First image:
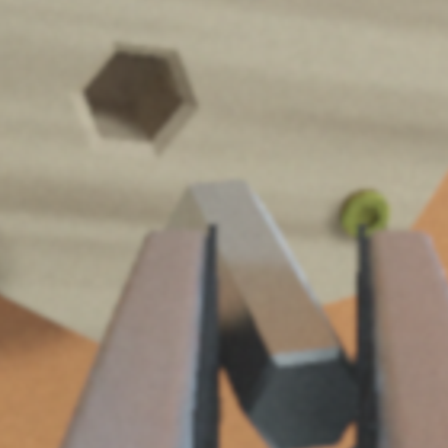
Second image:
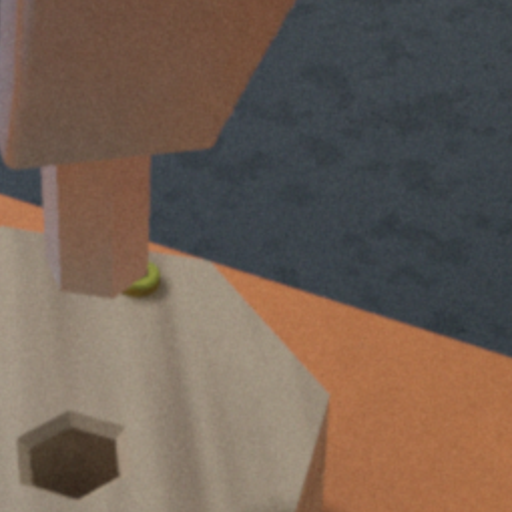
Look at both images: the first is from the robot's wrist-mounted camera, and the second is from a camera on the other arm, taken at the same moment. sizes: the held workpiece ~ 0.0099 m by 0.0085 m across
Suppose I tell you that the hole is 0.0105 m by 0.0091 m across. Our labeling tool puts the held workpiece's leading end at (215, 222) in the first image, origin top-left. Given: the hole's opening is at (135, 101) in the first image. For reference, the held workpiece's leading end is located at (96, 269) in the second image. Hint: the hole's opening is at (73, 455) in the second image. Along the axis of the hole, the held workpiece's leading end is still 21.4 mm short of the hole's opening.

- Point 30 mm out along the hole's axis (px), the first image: (208, 211)
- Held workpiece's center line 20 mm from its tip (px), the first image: (268, 327)
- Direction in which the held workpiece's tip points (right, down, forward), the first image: [-0.24, -0.29, 0.92]
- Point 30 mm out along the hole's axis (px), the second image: (47, 226)
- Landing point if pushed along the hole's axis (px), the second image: (110, 426)
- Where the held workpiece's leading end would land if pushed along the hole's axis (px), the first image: (163, 143)
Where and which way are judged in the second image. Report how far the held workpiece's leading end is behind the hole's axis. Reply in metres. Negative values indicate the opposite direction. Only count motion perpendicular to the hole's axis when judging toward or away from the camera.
+0.0037
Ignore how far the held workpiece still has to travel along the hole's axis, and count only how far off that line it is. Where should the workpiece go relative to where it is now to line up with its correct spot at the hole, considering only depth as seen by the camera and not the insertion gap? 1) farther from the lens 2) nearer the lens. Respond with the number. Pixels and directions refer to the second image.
2
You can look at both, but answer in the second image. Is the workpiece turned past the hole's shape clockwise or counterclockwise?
counterclockwise
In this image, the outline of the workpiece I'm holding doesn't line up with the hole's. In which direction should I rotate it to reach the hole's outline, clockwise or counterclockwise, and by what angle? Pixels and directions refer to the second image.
Clockwise, 13°.
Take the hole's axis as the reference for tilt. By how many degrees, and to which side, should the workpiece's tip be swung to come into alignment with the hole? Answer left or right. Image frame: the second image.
3 degrees, right
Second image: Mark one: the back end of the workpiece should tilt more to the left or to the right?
left
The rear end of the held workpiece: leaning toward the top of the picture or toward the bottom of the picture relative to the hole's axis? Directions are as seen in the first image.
Down
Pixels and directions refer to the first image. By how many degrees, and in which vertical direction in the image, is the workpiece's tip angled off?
3° up
